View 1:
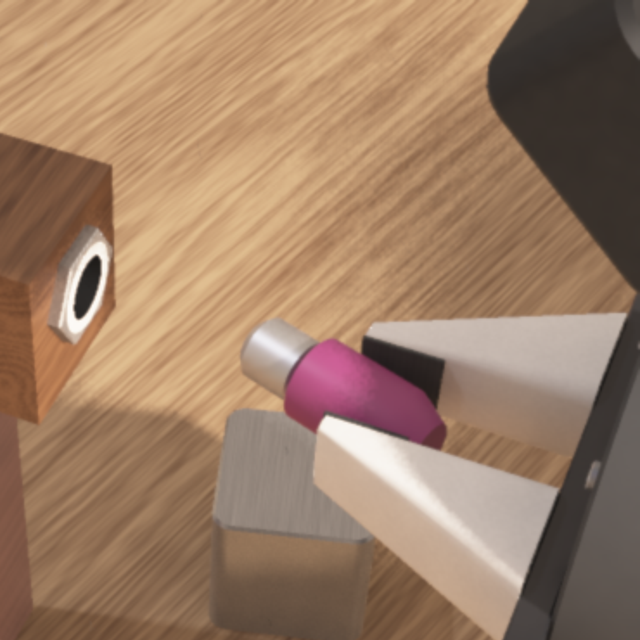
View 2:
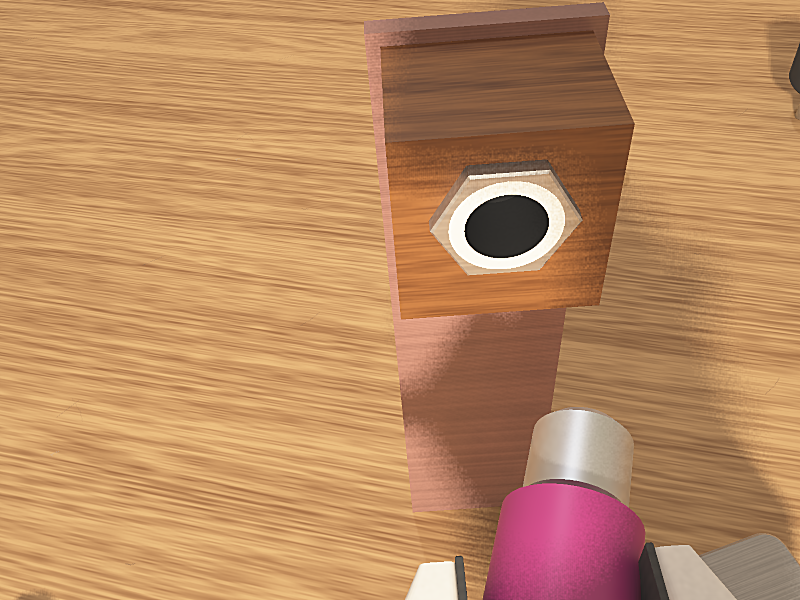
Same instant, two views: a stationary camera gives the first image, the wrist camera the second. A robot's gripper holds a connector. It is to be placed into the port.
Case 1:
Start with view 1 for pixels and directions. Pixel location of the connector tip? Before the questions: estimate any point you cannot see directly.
(255, 342)

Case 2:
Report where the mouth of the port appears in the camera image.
(87, 287)

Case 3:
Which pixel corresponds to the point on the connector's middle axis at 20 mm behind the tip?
(338, 394)

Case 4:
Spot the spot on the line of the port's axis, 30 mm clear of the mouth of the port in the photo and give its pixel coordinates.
(233, 333)

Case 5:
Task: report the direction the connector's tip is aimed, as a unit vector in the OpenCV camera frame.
[-0.72, -0.50, 0.48]

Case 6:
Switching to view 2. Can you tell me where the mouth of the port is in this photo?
(506, 227)

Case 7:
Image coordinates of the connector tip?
(584, 427)

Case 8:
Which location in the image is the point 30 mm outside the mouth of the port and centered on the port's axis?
(539, 383)

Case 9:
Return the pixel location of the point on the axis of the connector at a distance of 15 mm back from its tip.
(570, 529)

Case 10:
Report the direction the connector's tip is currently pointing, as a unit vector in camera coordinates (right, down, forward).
[0.27, -0.71, 0.65]

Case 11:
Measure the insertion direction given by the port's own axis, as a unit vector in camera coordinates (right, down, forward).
[-0.04, -0.73, 0.68]

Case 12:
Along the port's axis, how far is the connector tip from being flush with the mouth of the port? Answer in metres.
0.032 m

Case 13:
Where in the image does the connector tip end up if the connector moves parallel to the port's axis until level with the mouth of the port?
(542, 259)

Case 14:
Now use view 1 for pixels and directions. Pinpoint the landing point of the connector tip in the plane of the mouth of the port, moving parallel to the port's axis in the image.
(102, 294)

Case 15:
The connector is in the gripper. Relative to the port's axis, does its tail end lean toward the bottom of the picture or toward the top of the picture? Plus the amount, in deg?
13° down

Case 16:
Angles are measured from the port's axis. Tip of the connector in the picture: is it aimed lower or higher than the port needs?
higher

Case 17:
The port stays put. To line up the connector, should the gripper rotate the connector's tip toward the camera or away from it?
Rotate the tip 13° toward the camera.

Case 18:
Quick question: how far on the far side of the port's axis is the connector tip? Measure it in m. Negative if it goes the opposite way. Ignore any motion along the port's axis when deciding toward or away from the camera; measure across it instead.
+0.010

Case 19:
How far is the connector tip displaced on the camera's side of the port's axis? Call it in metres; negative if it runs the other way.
-0.010
